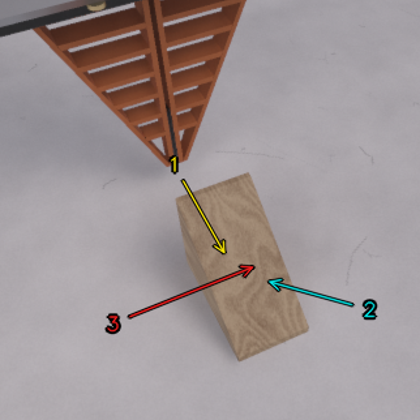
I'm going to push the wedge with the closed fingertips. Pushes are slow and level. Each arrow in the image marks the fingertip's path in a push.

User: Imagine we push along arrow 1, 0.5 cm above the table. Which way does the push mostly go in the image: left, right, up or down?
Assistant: down

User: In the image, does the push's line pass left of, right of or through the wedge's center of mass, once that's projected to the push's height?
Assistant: Through it

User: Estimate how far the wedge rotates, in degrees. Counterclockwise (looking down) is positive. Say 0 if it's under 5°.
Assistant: 0
